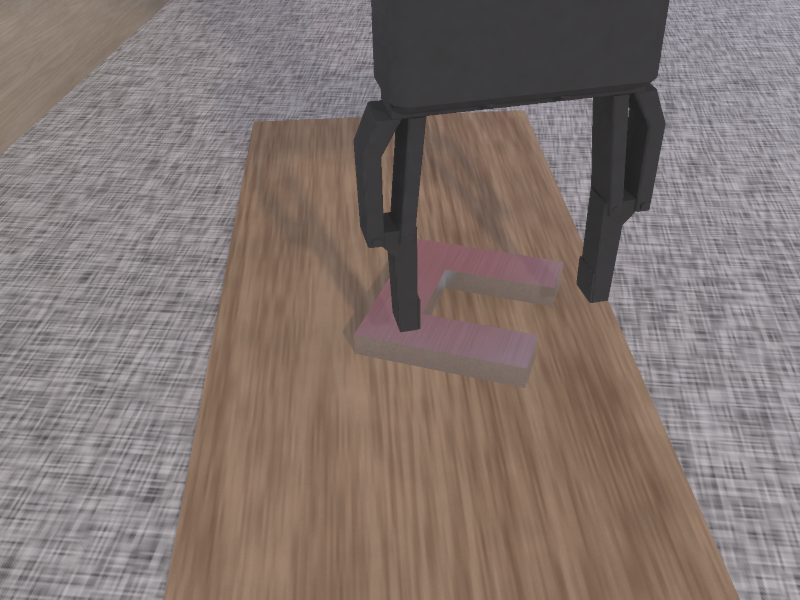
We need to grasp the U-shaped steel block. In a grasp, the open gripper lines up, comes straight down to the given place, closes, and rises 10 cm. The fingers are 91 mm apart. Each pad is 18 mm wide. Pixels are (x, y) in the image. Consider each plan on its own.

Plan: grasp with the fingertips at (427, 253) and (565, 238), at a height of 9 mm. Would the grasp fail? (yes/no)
yes

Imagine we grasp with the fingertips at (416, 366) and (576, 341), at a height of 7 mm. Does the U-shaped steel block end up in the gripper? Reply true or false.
false
